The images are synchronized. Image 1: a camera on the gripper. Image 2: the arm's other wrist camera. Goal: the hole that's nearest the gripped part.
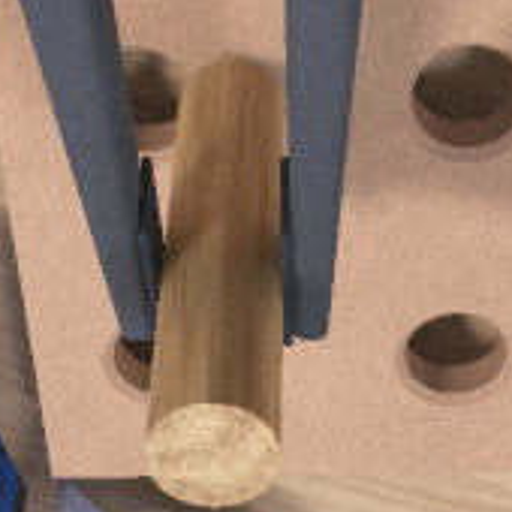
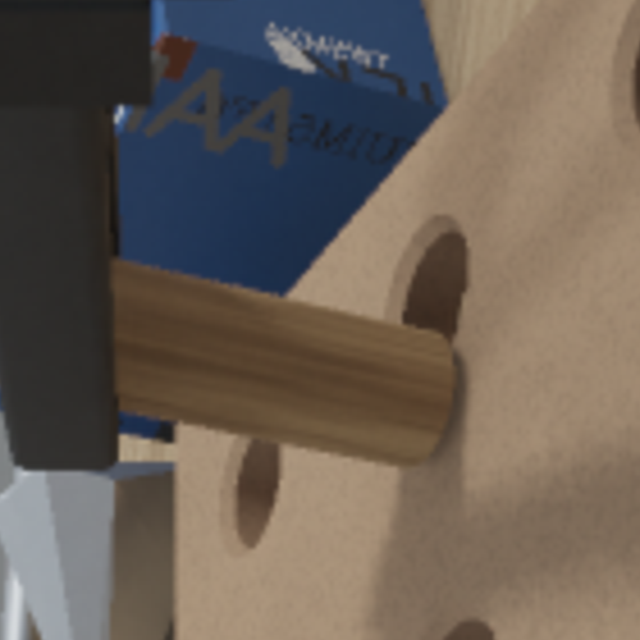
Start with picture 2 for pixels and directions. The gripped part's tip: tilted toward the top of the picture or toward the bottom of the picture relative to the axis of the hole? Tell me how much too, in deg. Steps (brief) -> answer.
Tip at [418, 400]
30 mm back along its center line: [131, 338]
If it were straight, that would be at [128, 339]
The difference has a component of 2.0 px toward the top of the picture
At about 11.01 px/mm, that's 2.0 / 11.01 = 0.2 mm
Its tail end leans asin(0.2 / 30) = 0° that way
=> 0°
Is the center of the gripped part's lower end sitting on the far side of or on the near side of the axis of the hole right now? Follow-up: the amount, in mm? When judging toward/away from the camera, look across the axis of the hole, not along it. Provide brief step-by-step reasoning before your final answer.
Picture 2: tip at [418, 400], hole at [424, 302]
Picture 1: tip at [232, 108], hole at [139, 107]
Let g be the gap along the axis, d the offset away from picture 2's camera, and s the offset downward in picture 2
s ≈ 9.4 mm
In picture 2 it looks -1.7 mm out along the axis: 0.9 g + 0.43 d - 0.01 s = -1.7
In picture 1 it looks -1.8 mm out along the axis: 0.52 g + 0.79 d + 0.33 s = -1.8
Solving: g = 1.7 mm, d = -7.3 mm
=> Near side, 7.3 mm
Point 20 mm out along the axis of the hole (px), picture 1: [126, 195]
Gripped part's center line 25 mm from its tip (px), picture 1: [226, 217]
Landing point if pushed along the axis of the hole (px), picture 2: [434, 403]
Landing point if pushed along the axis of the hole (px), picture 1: [232, 100]
